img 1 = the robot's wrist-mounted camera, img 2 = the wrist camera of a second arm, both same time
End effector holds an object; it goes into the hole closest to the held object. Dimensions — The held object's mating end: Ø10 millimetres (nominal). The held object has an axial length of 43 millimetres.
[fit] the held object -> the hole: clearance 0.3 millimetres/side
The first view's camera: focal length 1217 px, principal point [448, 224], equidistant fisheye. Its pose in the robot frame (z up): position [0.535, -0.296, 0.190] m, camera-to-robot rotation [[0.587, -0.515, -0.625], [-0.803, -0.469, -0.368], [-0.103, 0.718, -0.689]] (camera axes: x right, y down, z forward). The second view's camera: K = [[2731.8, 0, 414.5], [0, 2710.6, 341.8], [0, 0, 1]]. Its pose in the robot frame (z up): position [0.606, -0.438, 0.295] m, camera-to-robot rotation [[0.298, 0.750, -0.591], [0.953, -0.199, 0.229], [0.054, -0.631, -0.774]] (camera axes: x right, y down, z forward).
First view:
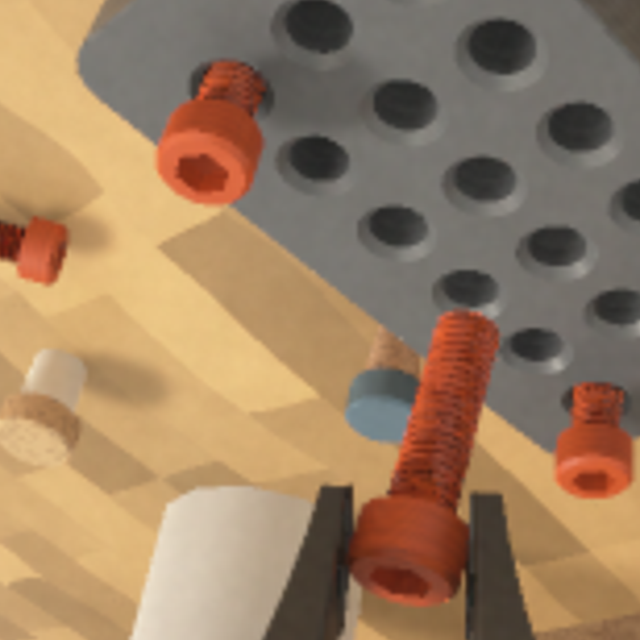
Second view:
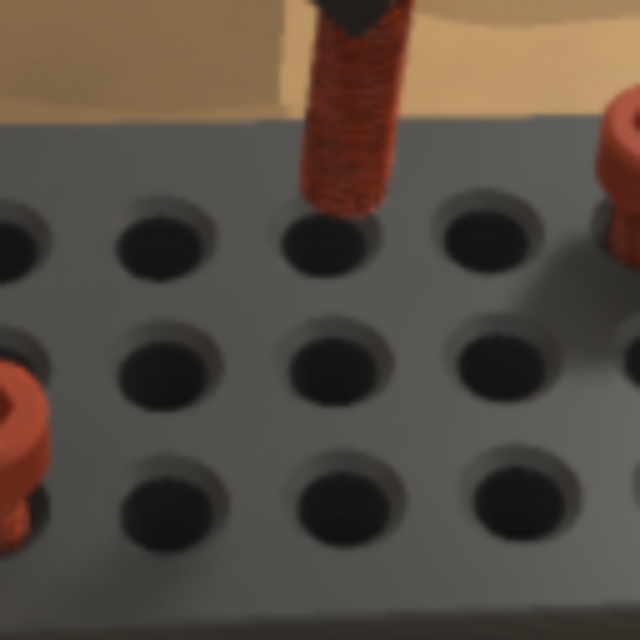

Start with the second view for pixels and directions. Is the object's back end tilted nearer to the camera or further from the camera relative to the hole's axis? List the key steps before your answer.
If it were straight, the object would be seen about 42° from end-on
It's seen about 48° from end-on
Its back end leans 48 - 42 = 6° further from the camera, so its leading end points nearer to the camera
=> further
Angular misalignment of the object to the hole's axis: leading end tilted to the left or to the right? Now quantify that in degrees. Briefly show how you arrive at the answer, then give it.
Leading end at [342, 189]
10 mm back along its center line: [351, 120]
If it were straight, that would be at [345, 126]
The difference has a component of 5.5 px to the right
At about 9.4 px/mm, that's 5.5 / 9.4 = 0.6 mm
Its back end leans asin(0.6 / 10) = 3° that way, so its leading end points to the left
=> left, 3°
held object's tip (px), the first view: [468, 329]
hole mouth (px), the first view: [484, 187]
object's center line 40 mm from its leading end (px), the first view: [406, 560]
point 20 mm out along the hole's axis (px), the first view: [473, 276]
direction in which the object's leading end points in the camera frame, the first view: [0.22, -0.71, 0.67]
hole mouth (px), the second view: [333, 362]
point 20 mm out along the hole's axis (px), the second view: [339, 251]
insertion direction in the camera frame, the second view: [-0.05, 0.63, 0.77]
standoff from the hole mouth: 30.9 mm
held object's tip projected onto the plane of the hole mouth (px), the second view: [333, 364]
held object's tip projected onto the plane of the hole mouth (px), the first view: [485, 186]
